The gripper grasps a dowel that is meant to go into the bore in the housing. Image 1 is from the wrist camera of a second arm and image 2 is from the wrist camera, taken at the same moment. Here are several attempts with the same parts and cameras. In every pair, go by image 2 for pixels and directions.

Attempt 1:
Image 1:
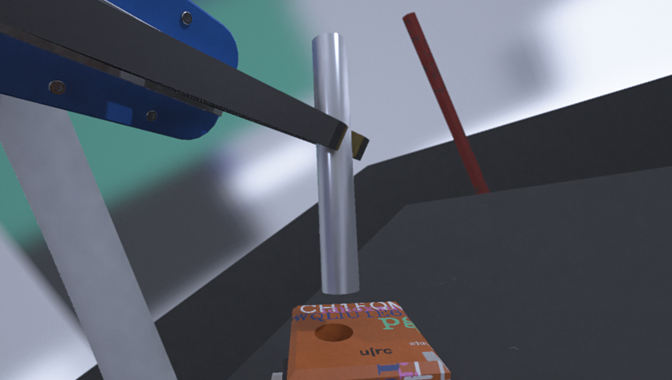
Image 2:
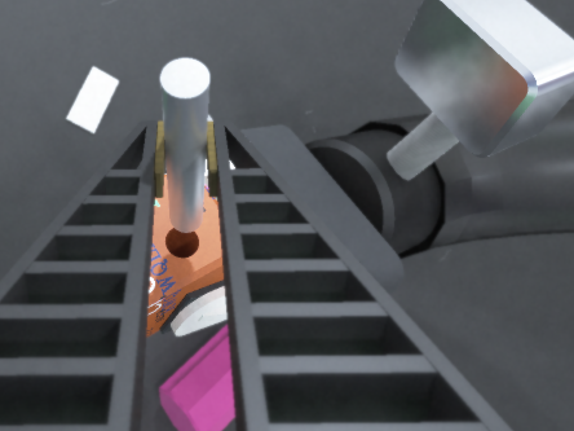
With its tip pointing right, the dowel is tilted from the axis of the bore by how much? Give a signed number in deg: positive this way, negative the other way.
5

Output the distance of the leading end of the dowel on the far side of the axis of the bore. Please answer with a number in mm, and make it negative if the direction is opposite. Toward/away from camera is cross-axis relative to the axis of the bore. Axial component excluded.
2.0

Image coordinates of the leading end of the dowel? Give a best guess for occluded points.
(186, 216)

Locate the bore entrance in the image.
(182, 241)

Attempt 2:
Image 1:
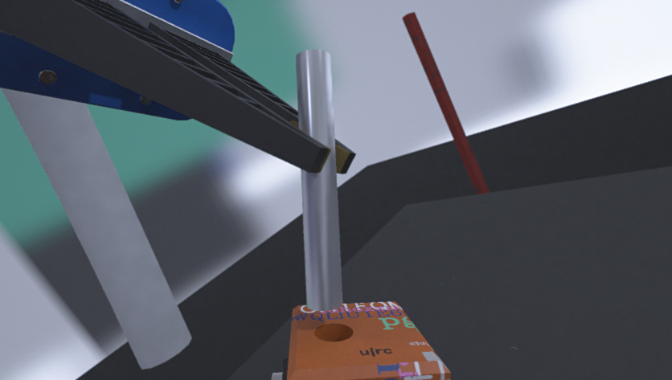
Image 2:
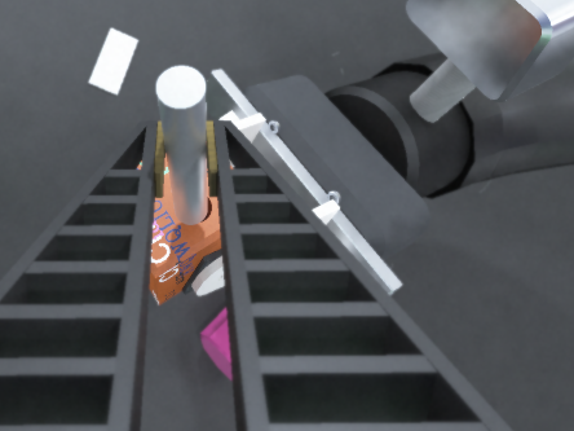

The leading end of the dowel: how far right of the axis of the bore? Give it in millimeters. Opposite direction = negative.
-1.2

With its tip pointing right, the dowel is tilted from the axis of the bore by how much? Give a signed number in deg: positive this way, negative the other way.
2

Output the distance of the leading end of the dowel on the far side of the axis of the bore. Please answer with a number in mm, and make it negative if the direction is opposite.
-3.2

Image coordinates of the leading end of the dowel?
(190, 208)

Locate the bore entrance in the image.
(195, 207)
